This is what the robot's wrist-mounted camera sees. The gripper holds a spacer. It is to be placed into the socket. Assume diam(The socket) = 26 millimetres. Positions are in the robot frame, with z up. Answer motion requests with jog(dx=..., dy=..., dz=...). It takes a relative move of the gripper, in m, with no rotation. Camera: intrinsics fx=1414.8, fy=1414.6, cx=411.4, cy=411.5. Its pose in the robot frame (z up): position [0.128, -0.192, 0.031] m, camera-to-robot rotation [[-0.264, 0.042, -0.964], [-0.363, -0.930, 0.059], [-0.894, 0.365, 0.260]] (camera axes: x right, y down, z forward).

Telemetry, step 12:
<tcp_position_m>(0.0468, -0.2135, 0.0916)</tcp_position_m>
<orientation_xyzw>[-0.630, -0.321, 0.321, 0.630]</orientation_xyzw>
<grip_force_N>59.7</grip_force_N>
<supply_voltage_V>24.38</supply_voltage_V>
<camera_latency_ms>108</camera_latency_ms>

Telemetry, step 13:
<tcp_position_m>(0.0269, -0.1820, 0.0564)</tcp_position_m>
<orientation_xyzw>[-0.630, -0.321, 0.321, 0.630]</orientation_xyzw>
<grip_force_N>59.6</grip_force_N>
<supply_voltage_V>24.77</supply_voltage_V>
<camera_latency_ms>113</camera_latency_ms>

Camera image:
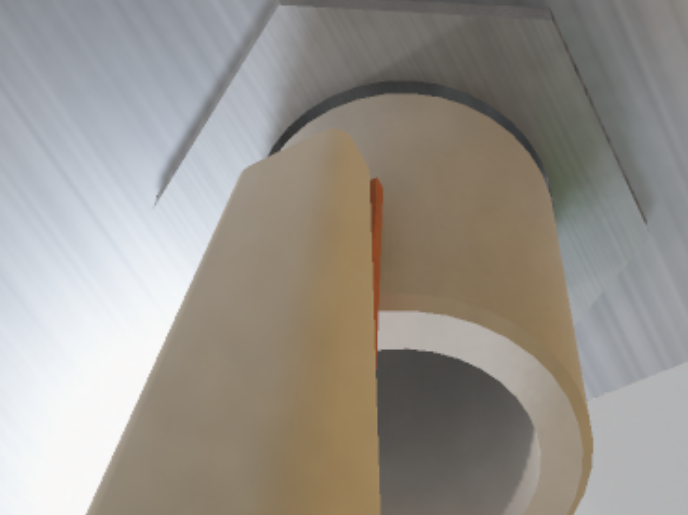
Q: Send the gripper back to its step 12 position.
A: jog(dx=0.0199, dy=-0.0315, dz=0.0352)

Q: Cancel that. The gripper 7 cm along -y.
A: jog(dx=0.0000, dy=-0.0700, dz=0.0000)
